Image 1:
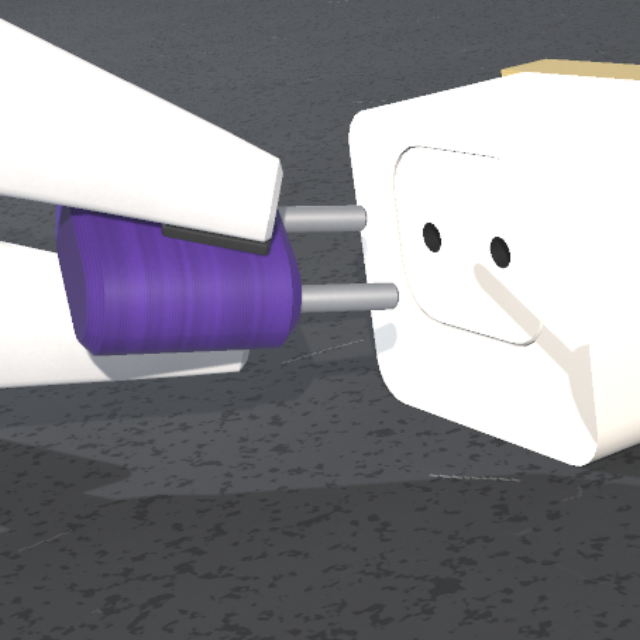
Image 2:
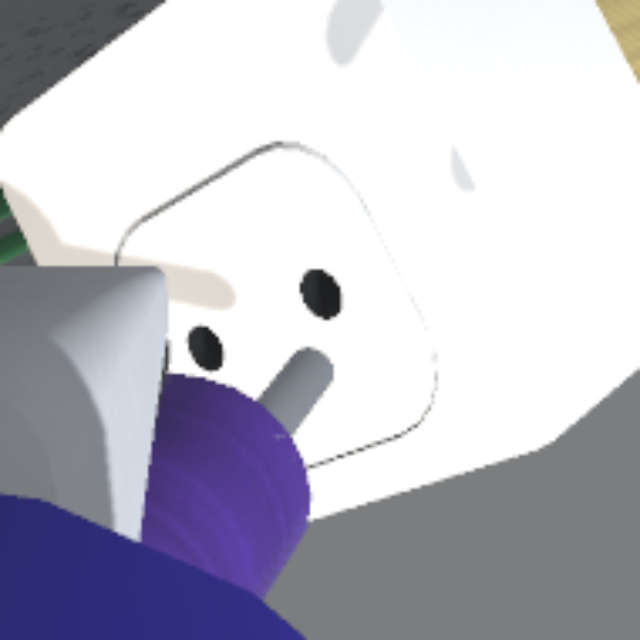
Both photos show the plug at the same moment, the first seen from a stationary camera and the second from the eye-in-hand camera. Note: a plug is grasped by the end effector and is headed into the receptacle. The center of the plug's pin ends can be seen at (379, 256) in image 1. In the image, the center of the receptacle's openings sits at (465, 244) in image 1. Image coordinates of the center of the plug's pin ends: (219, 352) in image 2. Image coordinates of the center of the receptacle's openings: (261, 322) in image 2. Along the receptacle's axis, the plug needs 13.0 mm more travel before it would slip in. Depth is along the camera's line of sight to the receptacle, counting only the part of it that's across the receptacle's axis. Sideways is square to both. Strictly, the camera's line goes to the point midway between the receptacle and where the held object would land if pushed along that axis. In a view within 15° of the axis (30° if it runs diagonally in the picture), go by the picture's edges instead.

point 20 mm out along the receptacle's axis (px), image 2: (126, 395)
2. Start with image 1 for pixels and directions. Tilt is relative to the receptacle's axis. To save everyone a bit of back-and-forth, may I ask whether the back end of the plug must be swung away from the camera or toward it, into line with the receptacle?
Toward
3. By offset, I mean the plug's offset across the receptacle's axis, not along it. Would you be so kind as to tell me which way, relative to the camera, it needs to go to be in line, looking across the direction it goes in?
Toward the camera
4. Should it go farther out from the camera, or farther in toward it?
Farther in toward the camera, 6.1 mm.
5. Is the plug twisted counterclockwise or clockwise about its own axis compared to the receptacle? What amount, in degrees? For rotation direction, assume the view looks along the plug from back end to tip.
clockwise, 33.1 deg
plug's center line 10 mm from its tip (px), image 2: (173, 402)
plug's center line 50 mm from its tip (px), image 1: (80, 263)
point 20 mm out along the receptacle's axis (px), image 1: (366, 274)
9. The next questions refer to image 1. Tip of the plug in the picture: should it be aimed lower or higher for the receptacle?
higher
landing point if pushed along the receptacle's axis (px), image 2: (303, 306)
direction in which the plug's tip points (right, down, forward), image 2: [0.37, -0.30, 0.88]
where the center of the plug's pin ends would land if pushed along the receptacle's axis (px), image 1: (442, 237)
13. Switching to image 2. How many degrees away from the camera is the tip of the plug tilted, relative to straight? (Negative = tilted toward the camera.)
12.7°
